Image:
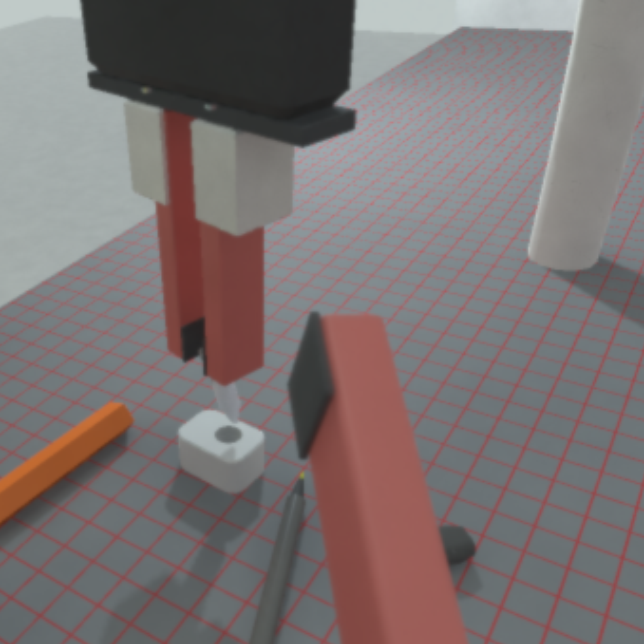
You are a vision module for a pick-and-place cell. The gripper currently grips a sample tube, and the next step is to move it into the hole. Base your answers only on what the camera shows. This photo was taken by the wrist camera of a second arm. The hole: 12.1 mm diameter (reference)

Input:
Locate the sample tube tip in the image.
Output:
(235, 422)
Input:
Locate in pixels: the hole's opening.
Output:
(228, 434)
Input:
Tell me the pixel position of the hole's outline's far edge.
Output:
(228, 425)
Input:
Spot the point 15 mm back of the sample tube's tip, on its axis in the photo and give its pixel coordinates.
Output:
(225, 392)
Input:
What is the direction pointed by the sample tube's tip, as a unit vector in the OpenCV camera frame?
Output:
[0.31, 0.88, 0.37]
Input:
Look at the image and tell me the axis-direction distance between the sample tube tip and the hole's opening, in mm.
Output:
6 mm
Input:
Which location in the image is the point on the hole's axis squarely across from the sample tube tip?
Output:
(228, 422)
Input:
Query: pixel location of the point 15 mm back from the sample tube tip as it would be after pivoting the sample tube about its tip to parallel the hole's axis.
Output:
(234, 394)
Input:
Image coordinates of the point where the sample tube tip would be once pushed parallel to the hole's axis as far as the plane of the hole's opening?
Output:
(235, 434)
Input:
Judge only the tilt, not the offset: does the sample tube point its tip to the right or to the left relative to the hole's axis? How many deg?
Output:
right, 15°
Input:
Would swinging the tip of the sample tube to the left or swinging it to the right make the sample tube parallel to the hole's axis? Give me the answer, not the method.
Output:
left
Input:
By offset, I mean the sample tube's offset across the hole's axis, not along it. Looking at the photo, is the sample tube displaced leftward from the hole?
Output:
No
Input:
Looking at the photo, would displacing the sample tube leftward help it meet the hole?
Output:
Yes
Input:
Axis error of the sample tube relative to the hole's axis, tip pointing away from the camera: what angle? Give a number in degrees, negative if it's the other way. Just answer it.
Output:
-12
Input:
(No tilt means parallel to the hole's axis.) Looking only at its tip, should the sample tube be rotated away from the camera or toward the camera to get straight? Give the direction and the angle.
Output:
Away from the camera, 12°
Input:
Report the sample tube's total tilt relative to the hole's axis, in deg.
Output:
19°
